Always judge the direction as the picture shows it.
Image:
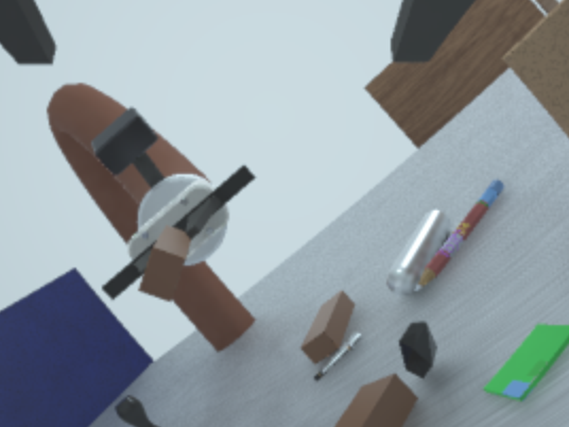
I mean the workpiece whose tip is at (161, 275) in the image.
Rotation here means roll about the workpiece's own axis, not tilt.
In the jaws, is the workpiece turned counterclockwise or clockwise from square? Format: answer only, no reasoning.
counterclockwise
